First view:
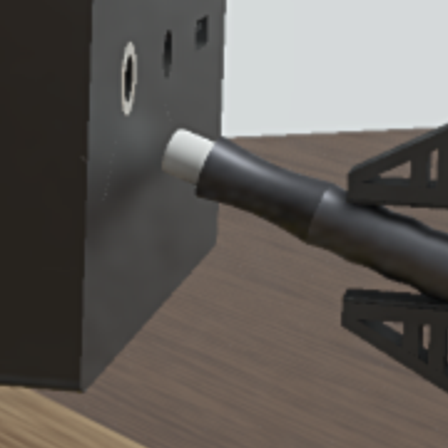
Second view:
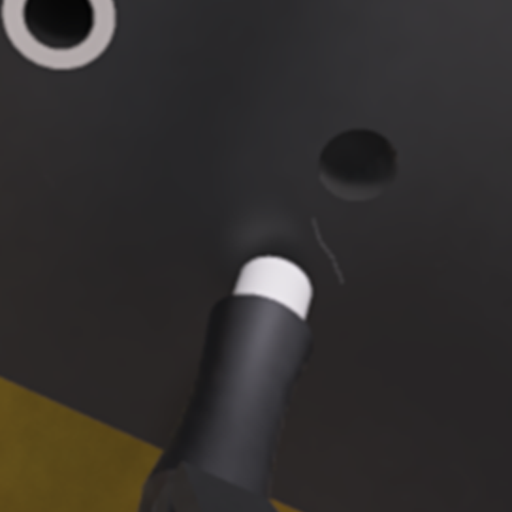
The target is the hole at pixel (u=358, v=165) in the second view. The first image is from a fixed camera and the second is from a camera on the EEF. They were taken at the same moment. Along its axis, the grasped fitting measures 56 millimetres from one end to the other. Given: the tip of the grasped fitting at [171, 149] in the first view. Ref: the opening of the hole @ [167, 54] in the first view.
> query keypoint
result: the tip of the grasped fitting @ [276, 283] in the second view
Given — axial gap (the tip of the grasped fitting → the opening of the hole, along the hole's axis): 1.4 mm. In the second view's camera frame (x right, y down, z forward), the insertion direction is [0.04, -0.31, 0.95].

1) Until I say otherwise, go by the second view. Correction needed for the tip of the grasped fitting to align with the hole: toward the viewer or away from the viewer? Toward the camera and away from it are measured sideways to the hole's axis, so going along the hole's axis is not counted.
Toward
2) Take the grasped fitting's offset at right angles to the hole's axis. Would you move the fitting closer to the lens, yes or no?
Yes
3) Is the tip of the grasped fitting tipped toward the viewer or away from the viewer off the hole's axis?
Toward
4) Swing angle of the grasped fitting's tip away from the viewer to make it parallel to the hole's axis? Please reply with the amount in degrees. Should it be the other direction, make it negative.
10
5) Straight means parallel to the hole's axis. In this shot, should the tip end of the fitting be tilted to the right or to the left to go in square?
It should be tilted to the left.
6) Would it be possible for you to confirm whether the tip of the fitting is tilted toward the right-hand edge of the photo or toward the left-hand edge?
It is tilted toward the right-hand edge.
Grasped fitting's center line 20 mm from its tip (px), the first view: [286, 199]
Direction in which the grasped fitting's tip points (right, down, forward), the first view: [-0.86, -0.37, 0.36]
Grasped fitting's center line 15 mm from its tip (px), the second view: [238, 401]
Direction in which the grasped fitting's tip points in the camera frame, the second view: [0.30, -0.50, 0.81]
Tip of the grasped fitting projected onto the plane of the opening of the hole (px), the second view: [275, 276]
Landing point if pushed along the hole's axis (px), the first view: [163, 149]
